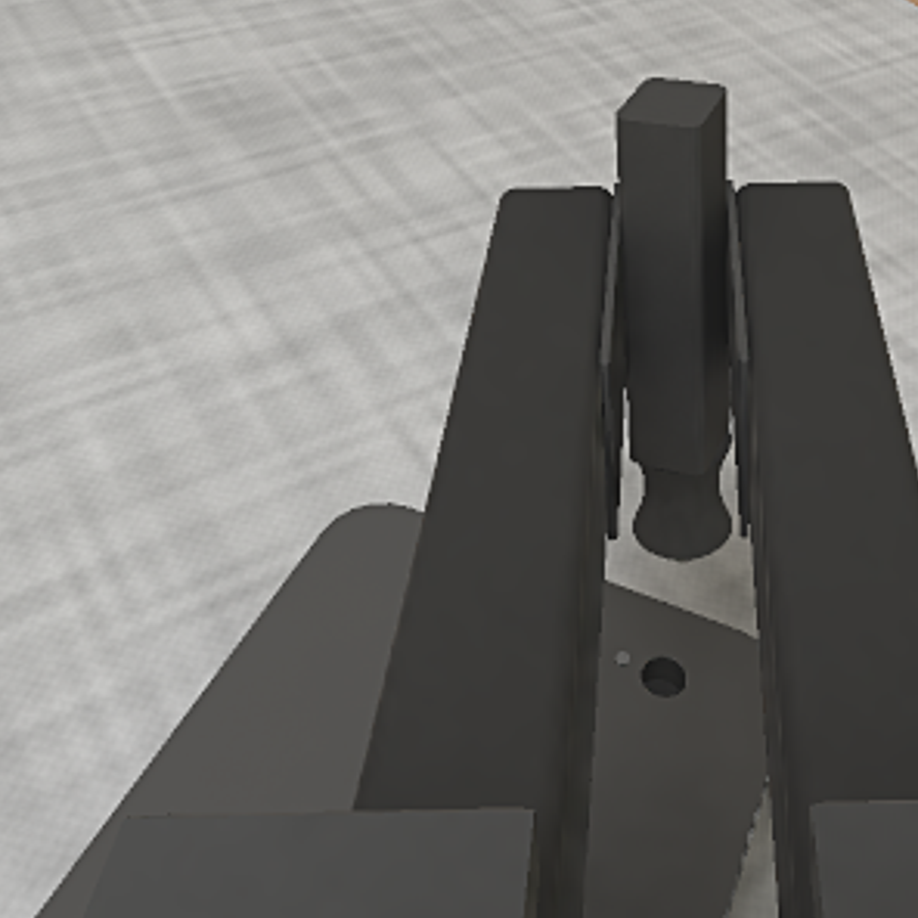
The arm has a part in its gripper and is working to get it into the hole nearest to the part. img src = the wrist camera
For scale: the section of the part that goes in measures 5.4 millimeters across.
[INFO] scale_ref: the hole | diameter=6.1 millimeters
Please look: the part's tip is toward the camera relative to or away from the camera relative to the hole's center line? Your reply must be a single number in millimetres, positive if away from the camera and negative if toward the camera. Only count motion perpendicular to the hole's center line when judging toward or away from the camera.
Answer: -3

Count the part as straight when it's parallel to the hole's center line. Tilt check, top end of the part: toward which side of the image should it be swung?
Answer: Right

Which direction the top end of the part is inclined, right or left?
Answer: It is inclined to the left.

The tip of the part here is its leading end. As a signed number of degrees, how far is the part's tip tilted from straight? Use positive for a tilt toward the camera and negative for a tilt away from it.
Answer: +5°
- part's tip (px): (683, 555)
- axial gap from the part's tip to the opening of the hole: 27 mm
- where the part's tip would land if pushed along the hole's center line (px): (657, 694)
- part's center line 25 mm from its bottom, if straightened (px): (711, 406)
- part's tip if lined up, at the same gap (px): (690, 538)
